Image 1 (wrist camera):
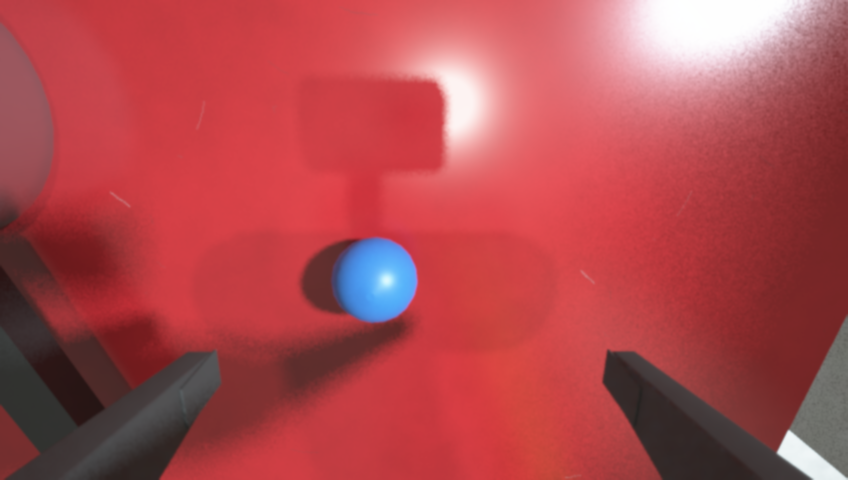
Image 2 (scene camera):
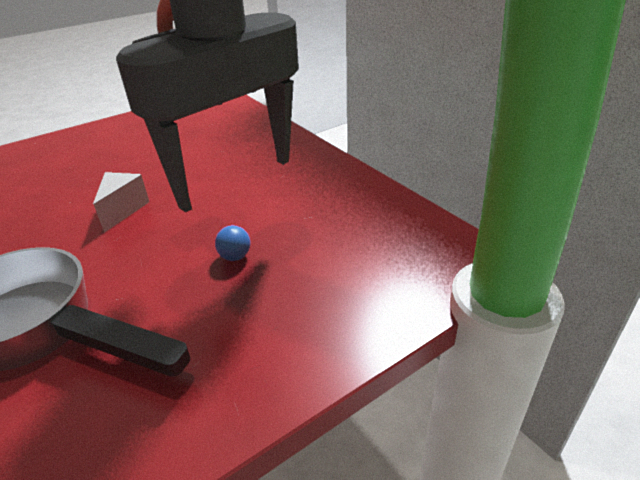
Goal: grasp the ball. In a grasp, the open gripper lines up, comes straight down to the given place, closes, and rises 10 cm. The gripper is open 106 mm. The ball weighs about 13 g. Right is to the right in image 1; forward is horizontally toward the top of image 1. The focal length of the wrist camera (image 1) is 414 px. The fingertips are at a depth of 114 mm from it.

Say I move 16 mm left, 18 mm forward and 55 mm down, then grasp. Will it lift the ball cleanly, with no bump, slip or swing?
No.
